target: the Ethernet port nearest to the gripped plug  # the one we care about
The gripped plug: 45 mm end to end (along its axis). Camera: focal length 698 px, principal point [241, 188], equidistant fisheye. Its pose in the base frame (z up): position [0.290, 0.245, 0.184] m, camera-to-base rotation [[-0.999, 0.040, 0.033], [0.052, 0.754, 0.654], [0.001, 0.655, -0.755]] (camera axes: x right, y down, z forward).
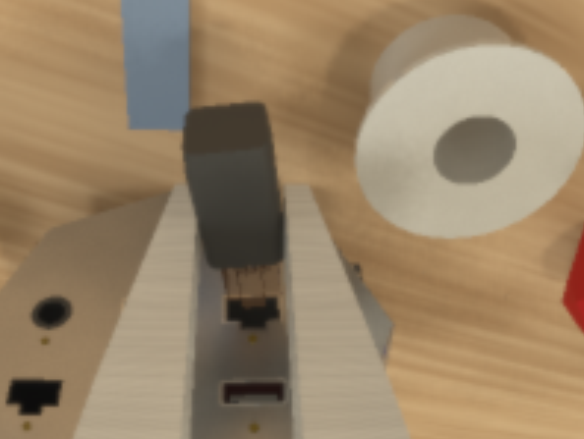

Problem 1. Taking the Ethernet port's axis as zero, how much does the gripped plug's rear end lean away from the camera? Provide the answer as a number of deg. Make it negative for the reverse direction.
-3.0
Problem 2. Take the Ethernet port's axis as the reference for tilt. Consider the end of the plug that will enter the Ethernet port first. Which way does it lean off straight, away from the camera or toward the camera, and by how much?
Away from the camera, 3.0°
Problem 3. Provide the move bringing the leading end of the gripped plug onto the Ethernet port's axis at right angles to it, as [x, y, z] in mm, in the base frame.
[0.6, 0.0, 2.2]
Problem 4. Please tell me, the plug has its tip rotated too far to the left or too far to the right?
Too far to the right.
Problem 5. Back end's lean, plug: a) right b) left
b
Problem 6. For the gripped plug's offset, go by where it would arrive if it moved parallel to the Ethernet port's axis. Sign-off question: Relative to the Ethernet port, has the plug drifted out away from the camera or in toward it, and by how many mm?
Out away from the camera, 2 mm
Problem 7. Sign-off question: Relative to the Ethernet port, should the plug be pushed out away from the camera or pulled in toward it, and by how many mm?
In toward the camera, 2 mm
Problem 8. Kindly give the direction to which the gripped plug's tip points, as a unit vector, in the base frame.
[-0.07, 1.00, -0.06]
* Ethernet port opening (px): [252, 308]
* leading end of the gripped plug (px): [254, 287]
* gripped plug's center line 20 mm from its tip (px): [243, 225]
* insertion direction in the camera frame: [0.05, 0.75, 0.65]
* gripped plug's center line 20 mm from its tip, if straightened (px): [250, 221]
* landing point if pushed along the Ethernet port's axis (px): [255, 301]
